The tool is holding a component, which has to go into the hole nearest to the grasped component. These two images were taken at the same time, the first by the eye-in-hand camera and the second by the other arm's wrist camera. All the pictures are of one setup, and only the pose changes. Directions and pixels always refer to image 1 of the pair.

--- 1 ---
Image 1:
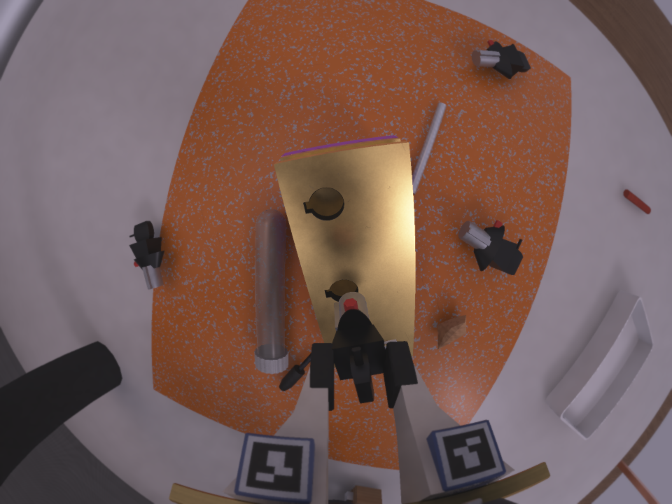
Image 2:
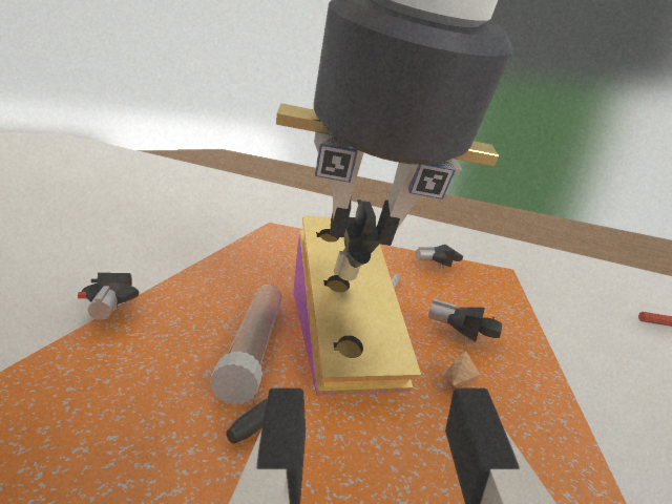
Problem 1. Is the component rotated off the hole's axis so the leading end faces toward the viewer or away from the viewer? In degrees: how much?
away, 2 degrees
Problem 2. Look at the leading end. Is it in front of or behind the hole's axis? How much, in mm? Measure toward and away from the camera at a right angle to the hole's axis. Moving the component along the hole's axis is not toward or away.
0 mm
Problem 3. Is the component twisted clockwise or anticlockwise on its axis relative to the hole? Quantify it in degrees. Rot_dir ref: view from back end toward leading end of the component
anticlockwise, 1 degree
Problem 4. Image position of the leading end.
(352, 302)
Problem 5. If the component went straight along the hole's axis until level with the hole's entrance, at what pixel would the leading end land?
(351, 290)

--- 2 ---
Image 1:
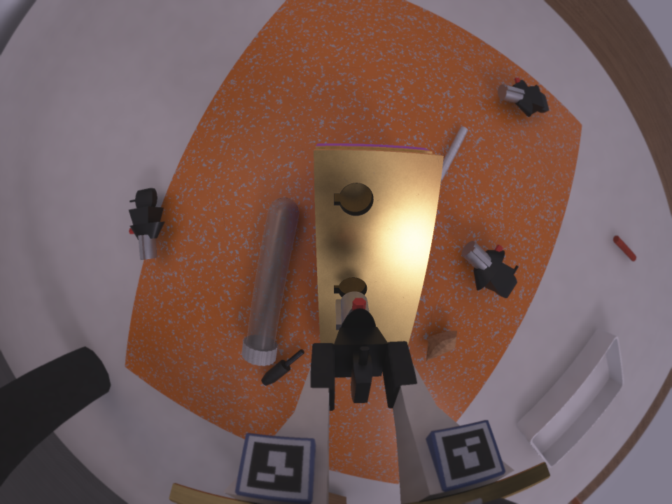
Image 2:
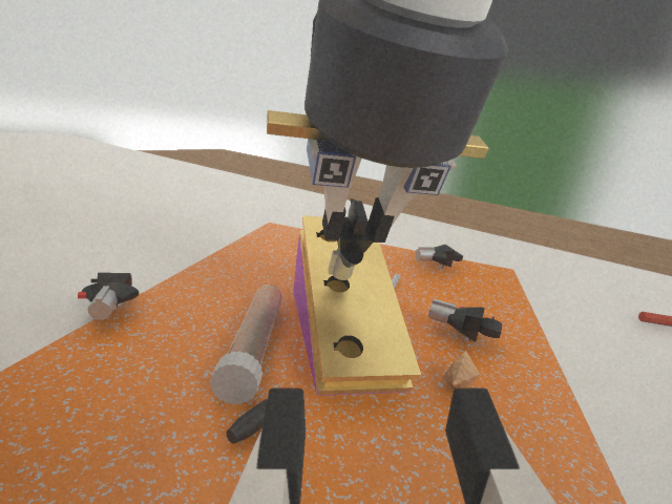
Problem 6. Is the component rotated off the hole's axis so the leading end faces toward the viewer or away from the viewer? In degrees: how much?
0 degrees
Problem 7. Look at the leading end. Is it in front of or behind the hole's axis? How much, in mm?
0 mm
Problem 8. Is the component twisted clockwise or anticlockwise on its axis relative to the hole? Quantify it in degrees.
0 degrees
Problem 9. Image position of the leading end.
(353, 301)
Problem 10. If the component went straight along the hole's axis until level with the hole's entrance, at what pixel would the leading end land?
(352, 289)

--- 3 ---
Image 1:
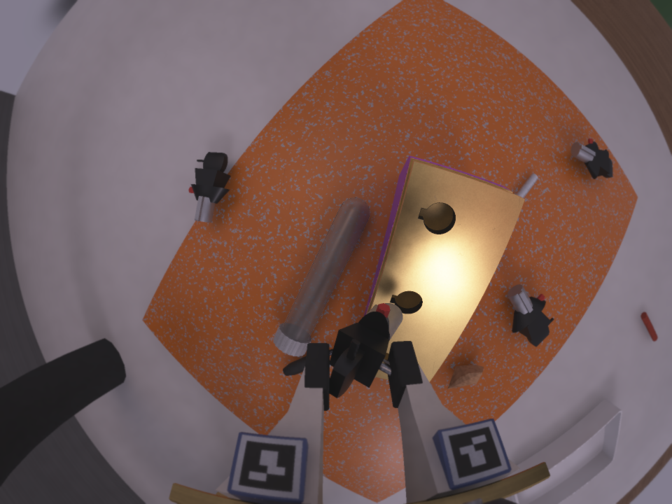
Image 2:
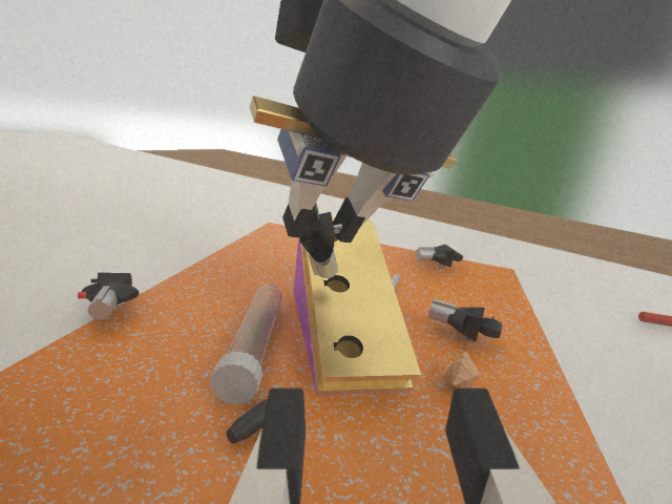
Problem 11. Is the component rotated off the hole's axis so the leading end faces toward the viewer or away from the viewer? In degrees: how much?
away, 8 degrees
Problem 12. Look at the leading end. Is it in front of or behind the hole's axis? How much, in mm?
in front, 2 mm
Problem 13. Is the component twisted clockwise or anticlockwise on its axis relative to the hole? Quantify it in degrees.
clockwise, 1 degree
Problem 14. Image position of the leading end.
(390, 314)
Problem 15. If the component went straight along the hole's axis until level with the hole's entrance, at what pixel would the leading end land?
(391, 299)

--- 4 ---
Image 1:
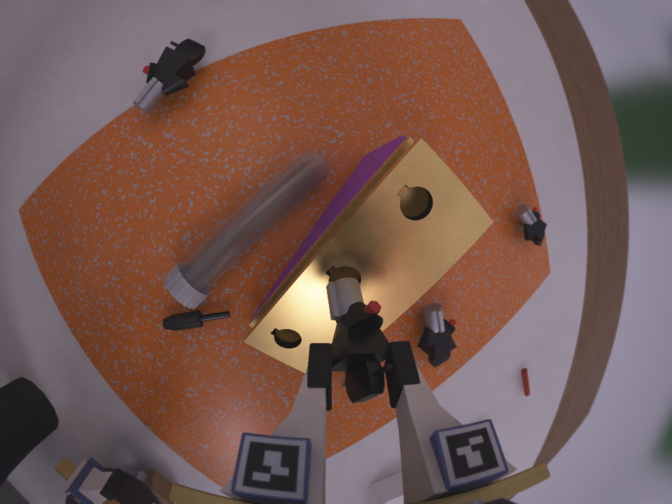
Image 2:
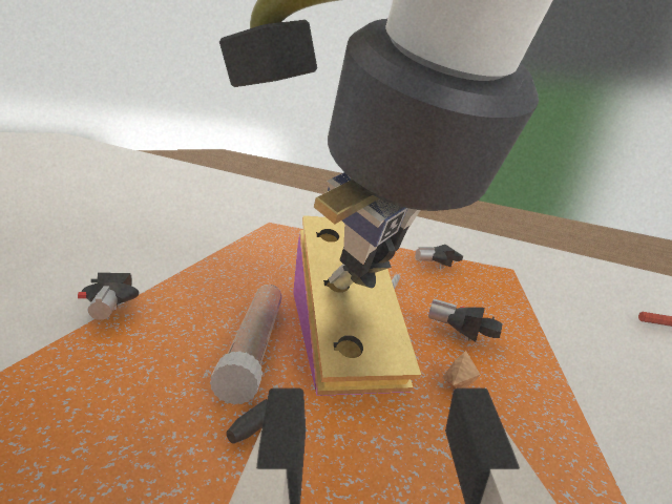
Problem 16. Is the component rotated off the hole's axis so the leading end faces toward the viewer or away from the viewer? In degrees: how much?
toward, 23 degrees
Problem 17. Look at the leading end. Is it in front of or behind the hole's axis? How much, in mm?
0 mm
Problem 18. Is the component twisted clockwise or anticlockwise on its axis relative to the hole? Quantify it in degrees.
anticlockwise, 18 degrees
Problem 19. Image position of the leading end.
(344, 285)
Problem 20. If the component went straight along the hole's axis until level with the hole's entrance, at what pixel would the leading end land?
(344, 281)

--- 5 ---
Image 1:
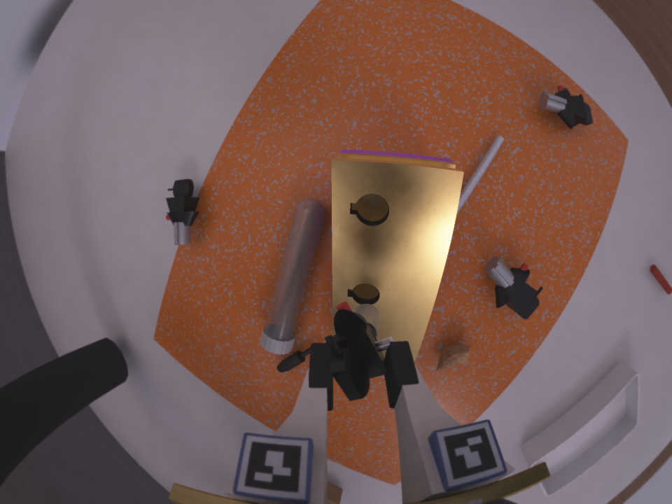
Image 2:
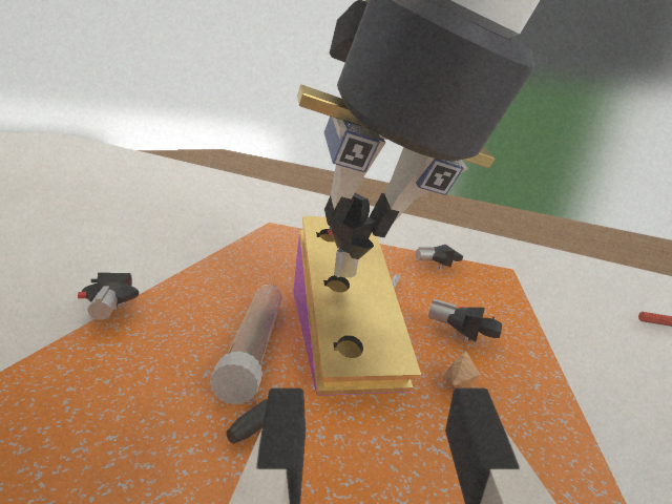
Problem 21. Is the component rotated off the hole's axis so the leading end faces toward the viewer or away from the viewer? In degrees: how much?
away, 15 degrees
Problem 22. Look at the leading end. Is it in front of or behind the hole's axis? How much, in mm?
behind, 2 mm
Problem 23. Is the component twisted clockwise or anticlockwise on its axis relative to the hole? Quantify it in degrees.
anticlockwise, 31 degrees
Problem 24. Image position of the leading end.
(366, 314)
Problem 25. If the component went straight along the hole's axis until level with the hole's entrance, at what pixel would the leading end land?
(369, 298)
